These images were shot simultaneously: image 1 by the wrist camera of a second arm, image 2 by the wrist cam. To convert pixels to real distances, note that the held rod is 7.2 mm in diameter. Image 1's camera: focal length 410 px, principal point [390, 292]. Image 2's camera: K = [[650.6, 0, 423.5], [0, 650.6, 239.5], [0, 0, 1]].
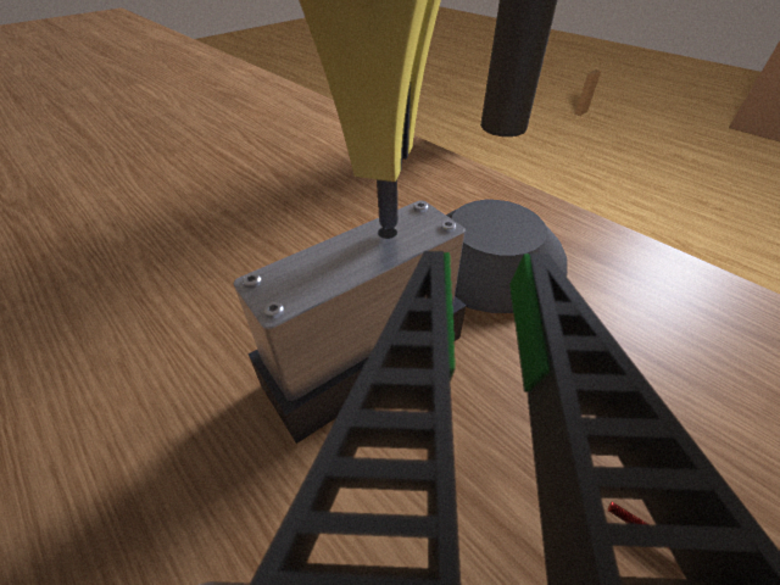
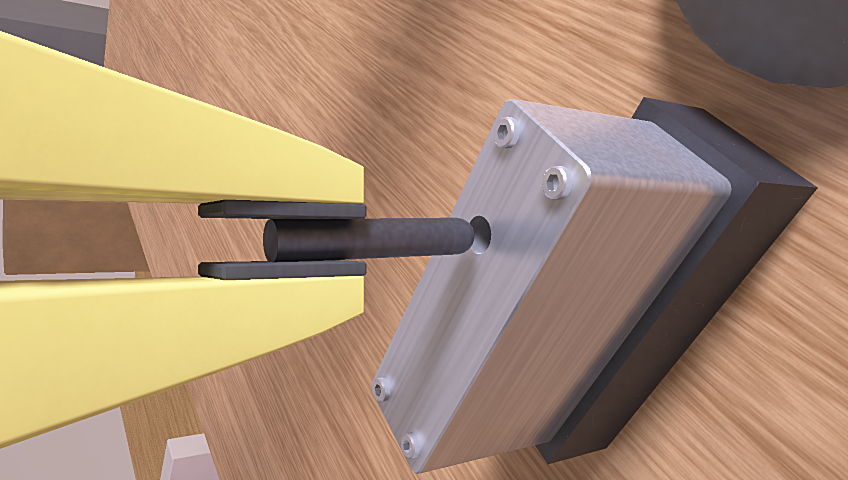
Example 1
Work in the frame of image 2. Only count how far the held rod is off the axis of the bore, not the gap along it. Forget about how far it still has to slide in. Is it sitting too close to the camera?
Yes
